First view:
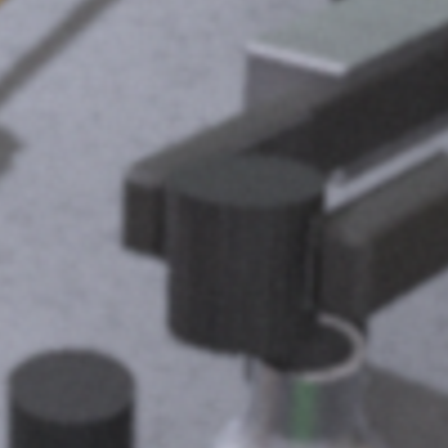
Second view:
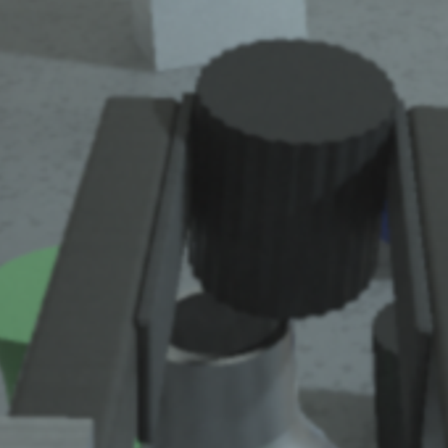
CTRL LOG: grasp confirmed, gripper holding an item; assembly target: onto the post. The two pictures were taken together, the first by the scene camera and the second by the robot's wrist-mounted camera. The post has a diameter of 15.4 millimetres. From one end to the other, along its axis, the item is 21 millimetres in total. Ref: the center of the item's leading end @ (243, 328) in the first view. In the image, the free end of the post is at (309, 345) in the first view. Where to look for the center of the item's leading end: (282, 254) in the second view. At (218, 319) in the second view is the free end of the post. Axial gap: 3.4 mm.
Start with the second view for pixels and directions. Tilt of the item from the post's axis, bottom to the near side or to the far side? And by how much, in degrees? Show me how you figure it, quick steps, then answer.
If it were straight, the item would be seen about 62° from end-on
It's seen about 52° from end-on
Its rear end leans 62 - 52 = 10° to the near side, so its bottom points to the far side
Answer: 10 deg to the far side
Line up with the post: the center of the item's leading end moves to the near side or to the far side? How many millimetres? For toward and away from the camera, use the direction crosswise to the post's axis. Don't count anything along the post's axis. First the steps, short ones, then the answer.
The second view: bottom at (282, 254), post at (218, 319)
The first view: bottom at (243, 328), post at (309, 345)
Let g be the gap along the axis, d the offset away from the second view's camera, and s the offset to the right in the second view
s ≈ 7.1 mm
In the second view it looks 5.8 mm out along the axis: 0.86 g + 0.51 d - 0.02 s = 5.8
In the first view it looks 1.6 mm out along the axis: 0.83 g - 0.51 d + 0.24 s = 1.6
Solving: g = 3.5 mm, d = 5.8 mm
Answer: 5.8 mm to the near side
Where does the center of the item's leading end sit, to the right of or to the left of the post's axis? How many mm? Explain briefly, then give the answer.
Bottom at (282, 254), post at (218, 319)
Gap along the axis ≈ 3.4 mm
Pushed straight on, it lands at (284, 284)
Its miss has a component of 68.0 px right
Scale that way ≈ 9.53 px/mm
Offset = 68.0 / 9.53 = 7.1 mm
Answer: 7.1 mm right
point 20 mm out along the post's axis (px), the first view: (318, 217)
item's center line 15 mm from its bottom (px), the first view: (246, 221)
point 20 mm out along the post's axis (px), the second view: (206, 137)
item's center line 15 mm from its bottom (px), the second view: (292, 135)
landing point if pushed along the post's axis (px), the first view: (242, 350)
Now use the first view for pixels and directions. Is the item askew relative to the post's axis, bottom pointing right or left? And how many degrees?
1 deg right
